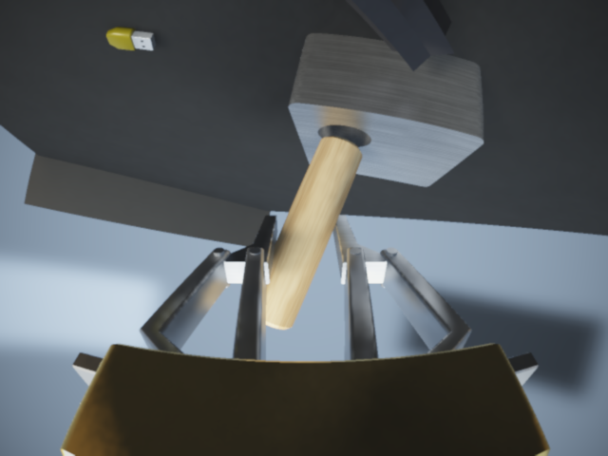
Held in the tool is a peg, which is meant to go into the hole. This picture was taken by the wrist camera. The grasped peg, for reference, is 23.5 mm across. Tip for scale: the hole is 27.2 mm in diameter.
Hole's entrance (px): [344, 136]
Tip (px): [342, 146]
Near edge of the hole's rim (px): [346, 125]
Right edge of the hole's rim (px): [371, 141]
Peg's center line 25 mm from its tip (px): [324, 188]
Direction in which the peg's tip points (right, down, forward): [0.39, -0.92, 0.09]
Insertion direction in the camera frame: [0.18, -0.98, 0.05]
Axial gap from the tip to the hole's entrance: 2.3 mm
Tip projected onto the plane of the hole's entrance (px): [343, 142]
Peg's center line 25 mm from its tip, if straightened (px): [334, 191]

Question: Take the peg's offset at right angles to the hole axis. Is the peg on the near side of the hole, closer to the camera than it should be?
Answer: No

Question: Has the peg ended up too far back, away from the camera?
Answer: Yes

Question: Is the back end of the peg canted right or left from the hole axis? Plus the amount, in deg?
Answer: 12 degrees left

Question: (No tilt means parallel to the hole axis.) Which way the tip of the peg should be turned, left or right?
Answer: It should be turned to the left.

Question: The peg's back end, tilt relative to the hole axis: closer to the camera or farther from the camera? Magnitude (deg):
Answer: 4 degrees closer
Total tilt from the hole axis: 13 degrees
